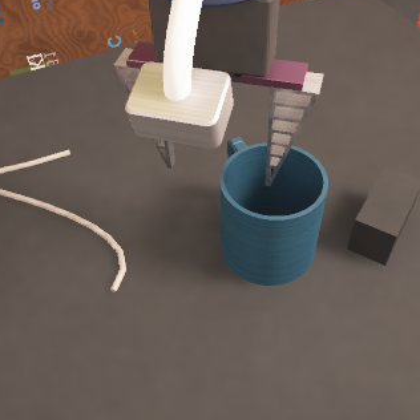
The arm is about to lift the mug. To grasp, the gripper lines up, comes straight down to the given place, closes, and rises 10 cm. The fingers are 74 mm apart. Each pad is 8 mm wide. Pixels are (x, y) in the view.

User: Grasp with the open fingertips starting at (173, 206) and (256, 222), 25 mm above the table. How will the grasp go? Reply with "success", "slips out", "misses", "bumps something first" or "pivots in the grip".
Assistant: success
